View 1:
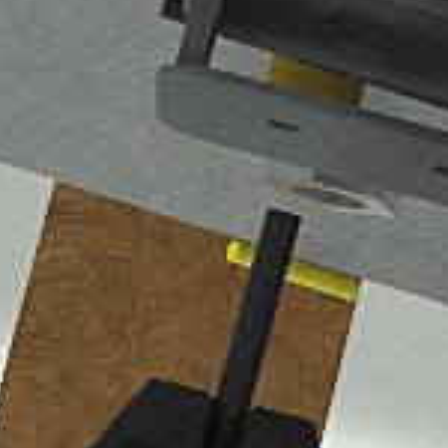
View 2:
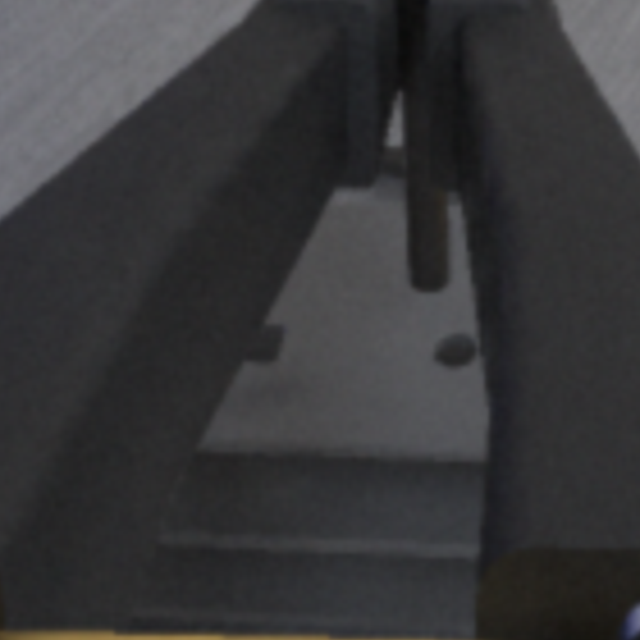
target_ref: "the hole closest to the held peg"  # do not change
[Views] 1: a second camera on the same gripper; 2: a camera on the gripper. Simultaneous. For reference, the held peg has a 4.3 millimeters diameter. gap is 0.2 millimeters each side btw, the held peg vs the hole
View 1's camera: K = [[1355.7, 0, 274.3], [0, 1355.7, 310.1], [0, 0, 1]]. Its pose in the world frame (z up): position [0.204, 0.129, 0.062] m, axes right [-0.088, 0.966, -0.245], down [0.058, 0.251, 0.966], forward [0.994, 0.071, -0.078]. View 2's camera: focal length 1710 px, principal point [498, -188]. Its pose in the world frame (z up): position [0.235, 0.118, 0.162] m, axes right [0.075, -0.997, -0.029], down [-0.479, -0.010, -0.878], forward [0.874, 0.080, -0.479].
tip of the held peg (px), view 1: [284, 213]
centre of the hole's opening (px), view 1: [287, 128]
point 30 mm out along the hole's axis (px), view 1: [225, 372]
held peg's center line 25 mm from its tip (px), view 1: [228, 417]
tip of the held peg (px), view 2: [429, 278]
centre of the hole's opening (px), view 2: [454, 349]
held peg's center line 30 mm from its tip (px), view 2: [420, 35]
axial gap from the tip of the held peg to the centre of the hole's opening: 10.1 mm
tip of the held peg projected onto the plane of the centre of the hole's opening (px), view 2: [434, 350]
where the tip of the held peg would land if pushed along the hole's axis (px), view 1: [305, 132]
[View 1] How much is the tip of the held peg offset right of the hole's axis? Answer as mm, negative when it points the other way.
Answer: +2.1
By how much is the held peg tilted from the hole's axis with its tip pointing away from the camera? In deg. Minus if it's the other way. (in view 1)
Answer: -1
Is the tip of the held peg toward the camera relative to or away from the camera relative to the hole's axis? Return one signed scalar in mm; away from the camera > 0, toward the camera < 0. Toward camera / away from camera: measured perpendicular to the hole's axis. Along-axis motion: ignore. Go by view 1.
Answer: -0.1
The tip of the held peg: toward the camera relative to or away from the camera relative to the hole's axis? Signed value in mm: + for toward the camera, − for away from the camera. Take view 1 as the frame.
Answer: +0.1
